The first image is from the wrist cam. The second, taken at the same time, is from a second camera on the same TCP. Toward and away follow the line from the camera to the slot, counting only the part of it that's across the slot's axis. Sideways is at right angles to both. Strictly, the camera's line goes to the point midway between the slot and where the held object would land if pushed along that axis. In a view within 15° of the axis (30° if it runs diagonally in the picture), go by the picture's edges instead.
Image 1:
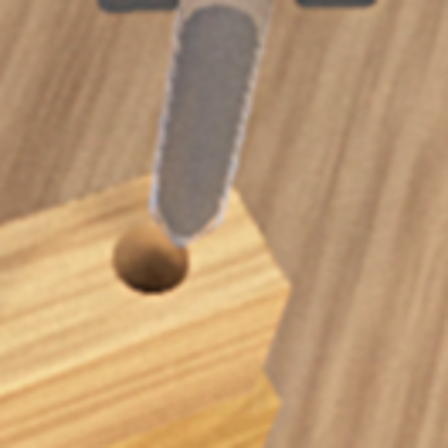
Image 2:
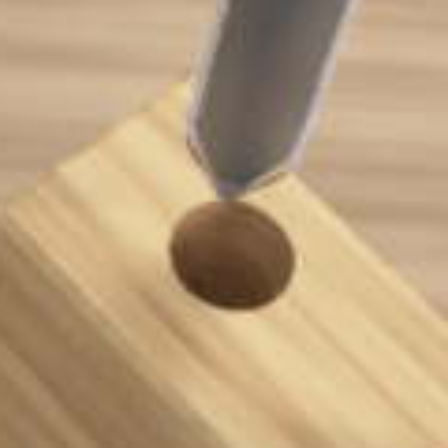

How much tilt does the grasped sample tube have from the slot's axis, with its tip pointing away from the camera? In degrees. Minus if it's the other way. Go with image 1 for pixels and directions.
-2

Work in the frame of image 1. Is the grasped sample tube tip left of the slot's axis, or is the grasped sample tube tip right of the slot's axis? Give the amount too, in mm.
right, 3.7 mm

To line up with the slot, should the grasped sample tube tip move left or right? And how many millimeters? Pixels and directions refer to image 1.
left, 3.7 mm
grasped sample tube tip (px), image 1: x=180, y=239
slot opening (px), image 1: x=150, y=260
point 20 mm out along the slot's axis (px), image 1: x=161, y=191
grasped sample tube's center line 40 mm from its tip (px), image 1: x=212, y=71
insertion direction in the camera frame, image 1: [0.08, 0.52, 0.85]
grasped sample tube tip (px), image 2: x=227, y=187
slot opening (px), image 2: x=231, y=254
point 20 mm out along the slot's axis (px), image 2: x=277, y=144
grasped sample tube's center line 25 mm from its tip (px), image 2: x=275, y=37
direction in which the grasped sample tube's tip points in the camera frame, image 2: [-0.01, 0.52, 0.86]
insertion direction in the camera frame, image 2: [-0.04, 0.52, 0.85]
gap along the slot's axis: 6.1 mm
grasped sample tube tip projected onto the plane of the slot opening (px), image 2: x=214, y=220
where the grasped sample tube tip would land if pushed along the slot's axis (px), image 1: x=177, y=259
